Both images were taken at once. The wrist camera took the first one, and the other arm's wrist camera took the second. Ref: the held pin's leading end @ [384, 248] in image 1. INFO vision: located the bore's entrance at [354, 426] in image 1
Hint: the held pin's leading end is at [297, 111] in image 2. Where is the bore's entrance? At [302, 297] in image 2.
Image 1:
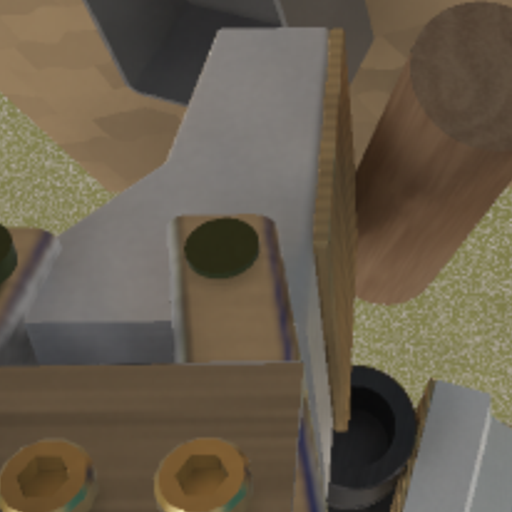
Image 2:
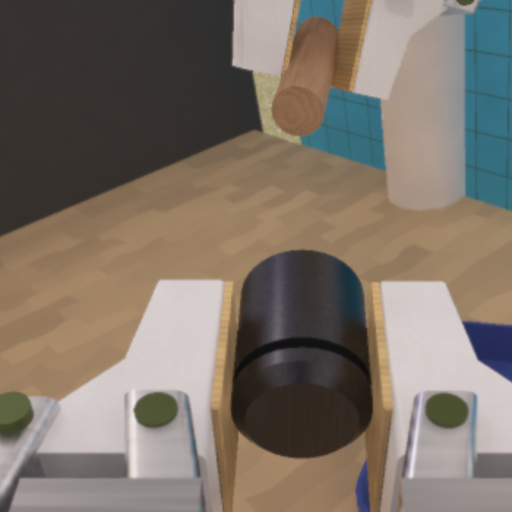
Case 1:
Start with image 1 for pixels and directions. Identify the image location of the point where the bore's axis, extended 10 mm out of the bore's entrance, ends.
[357, 413]
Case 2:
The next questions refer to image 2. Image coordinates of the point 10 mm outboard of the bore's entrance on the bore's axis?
[302, 256]
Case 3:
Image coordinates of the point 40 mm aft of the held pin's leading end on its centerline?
[317, 41]
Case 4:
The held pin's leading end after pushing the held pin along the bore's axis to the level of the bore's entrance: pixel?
[294, 323]
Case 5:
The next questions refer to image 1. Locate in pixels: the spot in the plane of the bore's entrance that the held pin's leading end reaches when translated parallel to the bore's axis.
[356, 390]
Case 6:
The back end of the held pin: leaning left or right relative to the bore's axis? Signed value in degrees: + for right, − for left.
7
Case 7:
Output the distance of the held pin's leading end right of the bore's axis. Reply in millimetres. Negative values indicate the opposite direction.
0
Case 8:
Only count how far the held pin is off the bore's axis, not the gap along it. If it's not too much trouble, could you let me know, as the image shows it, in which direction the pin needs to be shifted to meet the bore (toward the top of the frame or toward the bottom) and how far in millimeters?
Toward the bottom of the frame, 5 mm
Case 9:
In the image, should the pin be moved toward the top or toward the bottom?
Bottom
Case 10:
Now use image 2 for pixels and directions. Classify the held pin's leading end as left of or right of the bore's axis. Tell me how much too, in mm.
left, 1 mm
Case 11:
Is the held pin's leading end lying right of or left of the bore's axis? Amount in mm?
left, 1 mm
